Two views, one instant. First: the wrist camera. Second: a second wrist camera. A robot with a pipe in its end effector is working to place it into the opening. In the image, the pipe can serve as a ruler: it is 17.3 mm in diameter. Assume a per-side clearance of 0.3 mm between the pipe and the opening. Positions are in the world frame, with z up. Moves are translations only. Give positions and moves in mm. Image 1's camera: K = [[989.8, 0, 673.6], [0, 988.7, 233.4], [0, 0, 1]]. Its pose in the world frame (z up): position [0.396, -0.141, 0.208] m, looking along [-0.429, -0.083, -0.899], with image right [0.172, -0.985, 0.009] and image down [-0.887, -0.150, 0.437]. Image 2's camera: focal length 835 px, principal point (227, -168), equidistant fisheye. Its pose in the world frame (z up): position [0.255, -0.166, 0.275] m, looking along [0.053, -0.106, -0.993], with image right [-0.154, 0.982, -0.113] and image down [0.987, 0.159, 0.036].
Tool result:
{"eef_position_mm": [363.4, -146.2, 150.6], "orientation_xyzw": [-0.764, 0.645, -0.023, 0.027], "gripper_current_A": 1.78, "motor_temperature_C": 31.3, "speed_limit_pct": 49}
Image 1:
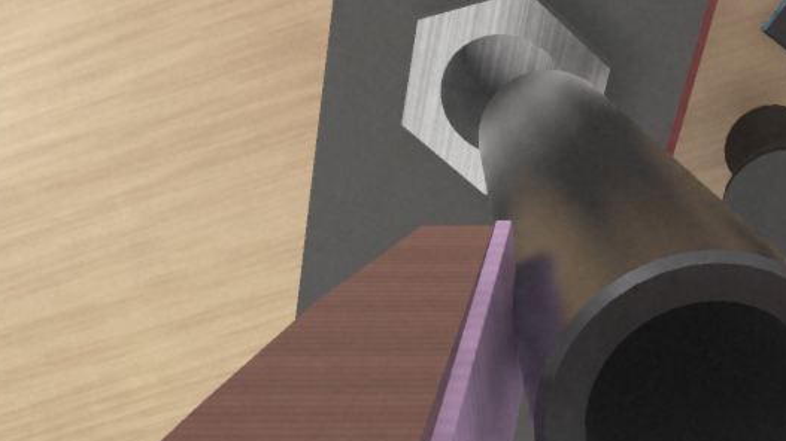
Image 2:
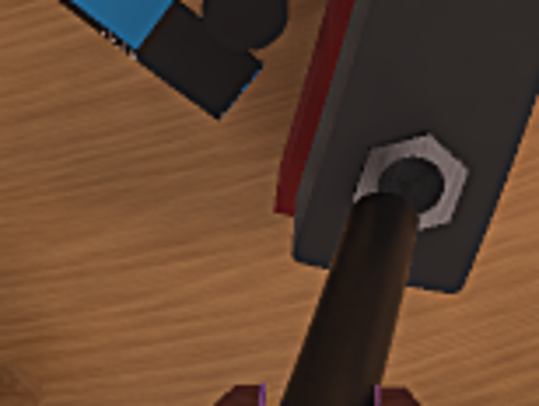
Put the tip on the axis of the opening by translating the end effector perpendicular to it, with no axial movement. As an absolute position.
[361.8, -138.3, 150.6]
